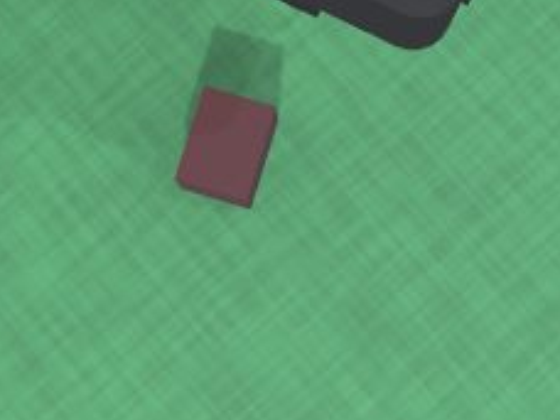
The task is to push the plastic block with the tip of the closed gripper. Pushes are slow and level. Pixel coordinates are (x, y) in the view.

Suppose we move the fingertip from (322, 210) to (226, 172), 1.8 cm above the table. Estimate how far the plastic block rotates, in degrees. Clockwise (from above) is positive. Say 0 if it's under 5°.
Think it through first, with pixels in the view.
In the view, it goes mostly left.
The center of mass is at (228, 148).
The push's line passes below the center of mass.
Pushing left, below the center of mass, turns it clockwise.
Answer: 38
